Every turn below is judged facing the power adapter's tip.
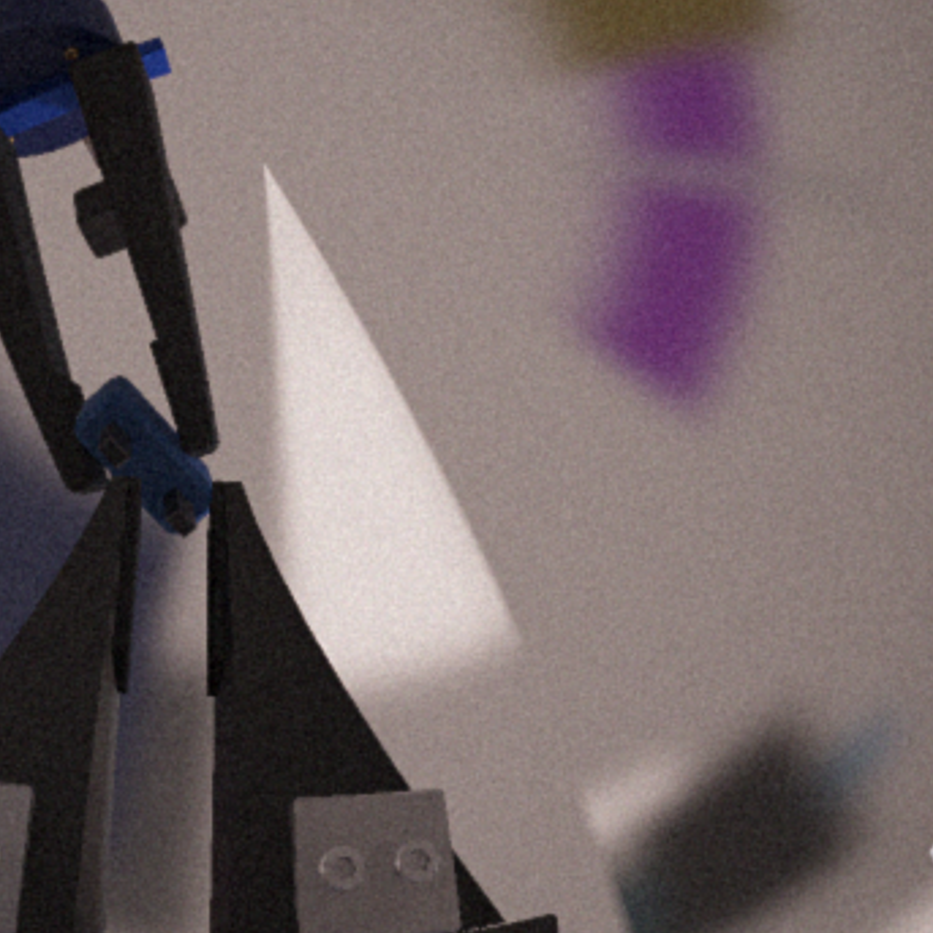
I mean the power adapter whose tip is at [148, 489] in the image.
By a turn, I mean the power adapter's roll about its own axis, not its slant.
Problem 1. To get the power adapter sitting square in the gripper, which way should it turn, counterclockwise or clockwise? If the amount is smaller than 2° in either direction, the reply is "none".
clockwise
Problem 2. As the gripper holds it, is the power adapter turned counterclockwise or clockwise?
counterclockwise
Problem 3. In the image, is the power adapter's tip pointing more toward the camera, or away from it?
toward
